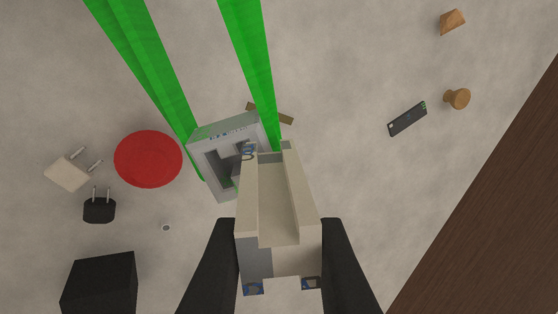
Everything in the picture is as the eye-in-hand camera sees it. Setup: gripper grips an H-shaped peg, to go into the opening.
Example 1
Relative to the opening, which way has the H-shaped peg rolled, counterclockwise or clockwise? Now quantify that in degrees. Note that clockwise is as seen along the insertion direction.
clockwise, 16°
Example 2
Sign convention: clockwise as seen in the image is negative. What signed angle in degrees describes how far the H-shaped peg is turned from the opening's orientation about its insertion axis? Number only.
-16
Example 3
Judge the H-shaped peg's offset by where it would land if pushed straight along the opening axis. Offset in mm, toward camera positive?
8 mm
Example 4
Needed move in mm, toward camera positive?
-8 mm
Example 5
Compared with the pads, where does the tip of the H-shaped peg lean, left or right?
left
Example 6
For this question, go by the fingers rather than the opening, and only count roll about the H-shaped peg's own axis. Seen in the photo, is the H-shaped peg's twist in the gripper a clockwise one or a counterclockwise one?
It's a counterclockwise twist.
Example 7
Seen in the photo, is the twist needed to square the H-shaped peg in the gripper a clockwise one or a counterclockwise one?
It's a clockwise twist.
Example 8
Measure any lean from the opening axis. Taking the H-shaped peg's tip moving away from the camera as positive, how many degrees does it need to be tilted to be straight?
-7°
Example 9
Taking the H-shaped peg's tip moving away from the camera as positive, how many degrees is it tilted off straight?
7°
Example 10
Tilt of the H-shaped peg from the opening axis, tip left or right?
left
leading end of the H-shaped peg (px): [270, 162]
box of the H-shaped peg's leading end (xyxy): [244, 139, 294, 184]
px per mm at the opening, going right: 2.3
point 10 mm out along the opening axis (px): [231, 180]
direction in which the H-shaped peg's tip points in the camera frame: [-0.07, -0.40, 0.91]
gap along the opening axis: 4 mm
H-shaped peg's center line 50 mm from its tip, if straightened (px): [264, 264]
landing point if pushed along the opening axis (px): [270, 157]
